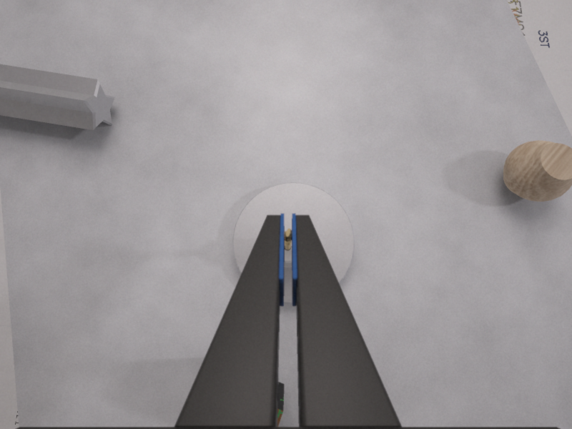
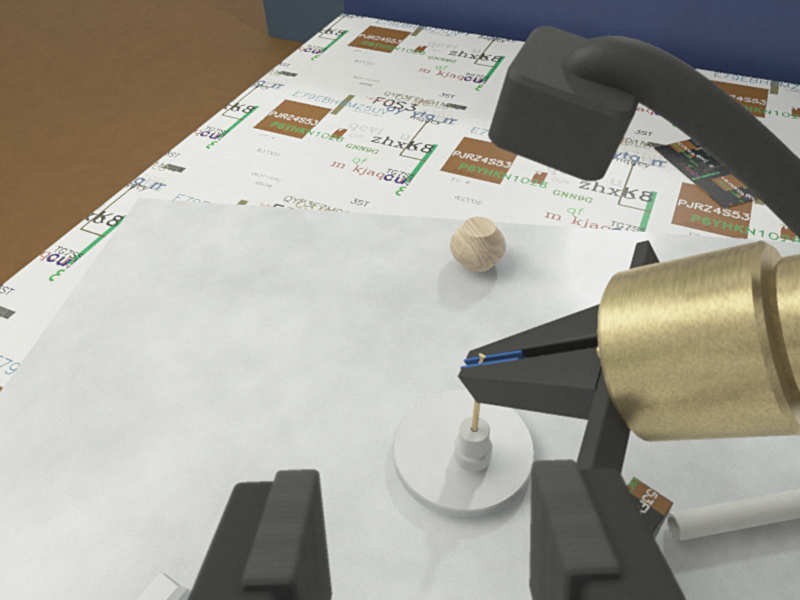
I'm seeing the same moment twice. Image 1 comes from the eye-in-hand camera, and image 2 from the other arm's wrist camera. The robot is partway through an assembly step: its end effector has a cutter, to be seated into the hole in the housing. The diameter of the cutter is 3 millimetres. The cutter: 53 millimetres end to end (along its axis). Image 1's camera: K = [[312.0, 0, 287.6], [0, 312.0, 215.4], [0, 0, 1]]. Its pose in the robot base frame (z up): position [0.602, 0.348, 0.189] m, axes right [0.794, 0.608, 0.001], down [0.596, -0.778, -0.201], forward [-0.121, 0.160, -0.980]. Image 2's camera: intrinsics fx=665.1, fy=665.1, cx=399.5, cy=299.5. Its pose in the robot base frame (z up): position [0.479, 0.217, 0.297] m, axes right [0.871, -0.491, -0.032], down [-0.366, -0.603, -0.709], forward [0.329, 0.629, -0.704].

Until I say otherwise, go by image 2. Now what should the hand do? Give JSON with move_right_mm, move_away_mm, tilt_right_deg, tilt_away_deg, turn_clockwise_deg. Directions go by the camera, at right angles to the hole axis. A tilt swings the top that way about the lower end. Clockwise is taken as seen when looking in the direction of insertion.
{"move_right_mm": 0.0, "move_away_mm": -0.1, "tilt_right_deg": -1, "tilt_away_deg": 0, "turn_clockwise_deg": 0}
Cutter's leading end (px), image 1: (287, 246)
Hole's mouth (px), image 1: (287, 246)
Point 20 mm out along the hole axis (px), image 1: (287, 242)
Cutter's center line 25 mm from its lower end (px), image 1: (287, 241)
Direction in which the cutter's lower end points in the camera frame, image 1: [0.00, 0.19, 0.98]
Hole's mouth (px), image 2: (474, 428)
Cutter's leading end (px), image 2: (474, 428)
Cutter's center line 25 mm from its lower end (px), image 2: (477, 396)
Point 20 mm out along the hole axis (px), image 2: (476, 403)
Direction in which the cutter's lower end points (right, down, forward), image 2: [0.02, 0.71, 0.71]
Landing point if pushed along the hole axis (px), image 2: (474, 428)
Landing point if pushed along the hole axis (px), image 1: (287, 247)
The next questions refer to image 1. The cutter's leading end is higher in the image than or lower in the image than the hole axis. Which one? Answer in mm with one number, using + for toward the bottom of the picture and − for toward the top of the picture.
0.0
